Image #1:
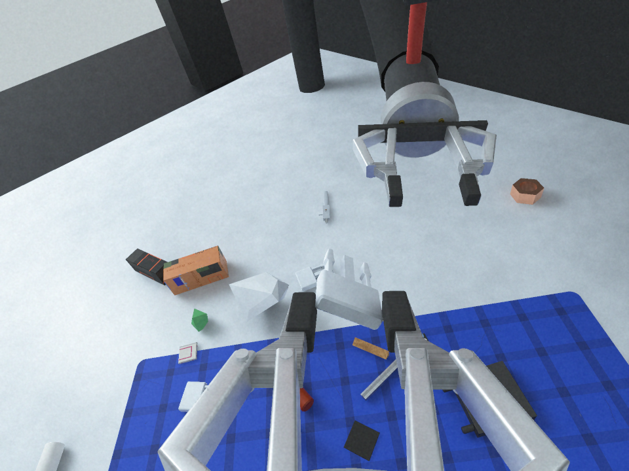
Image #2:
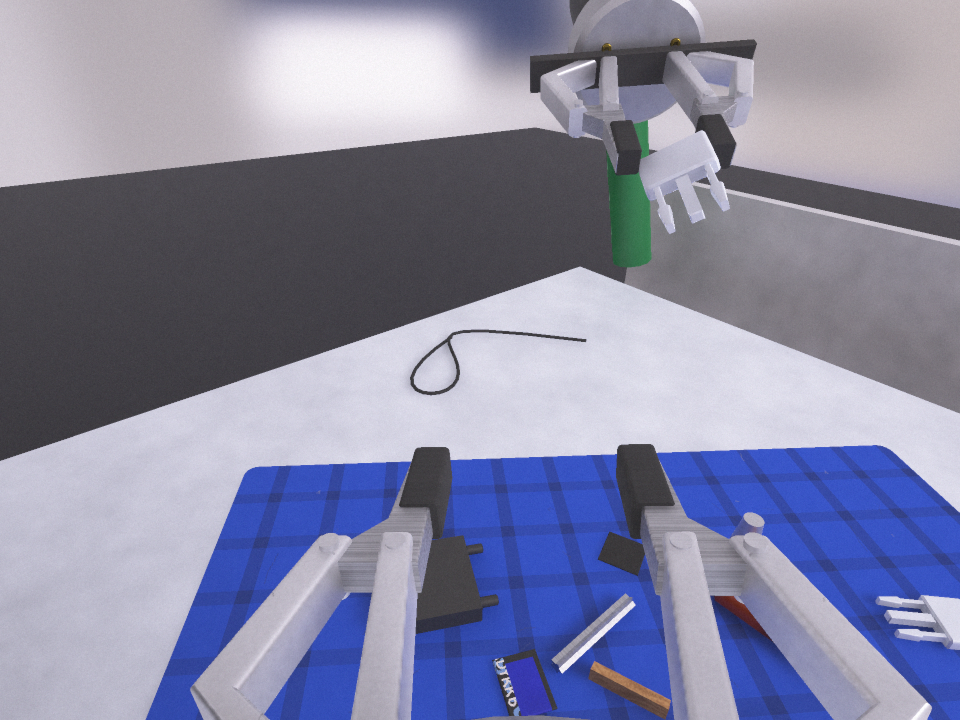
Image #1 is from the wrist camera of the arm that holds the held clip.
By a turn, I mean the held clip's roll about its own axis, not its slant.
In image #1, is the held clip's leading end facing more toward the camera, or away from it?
away
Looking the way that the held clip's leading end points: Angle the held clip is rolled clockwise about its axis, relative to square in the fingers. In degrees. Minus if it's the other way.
26
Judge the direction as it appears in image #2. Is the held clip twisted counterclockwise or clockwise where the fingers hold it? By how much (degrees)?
26° counterclockwise
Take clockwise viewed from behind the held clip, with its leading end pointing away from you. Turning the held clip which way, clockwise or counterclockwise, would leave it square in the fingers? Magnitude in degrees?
26° counterclockwise
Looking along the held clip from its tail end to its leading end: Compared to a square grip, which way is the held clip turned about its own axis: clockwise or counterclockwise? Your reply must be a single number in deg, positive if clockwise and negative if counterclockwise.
26
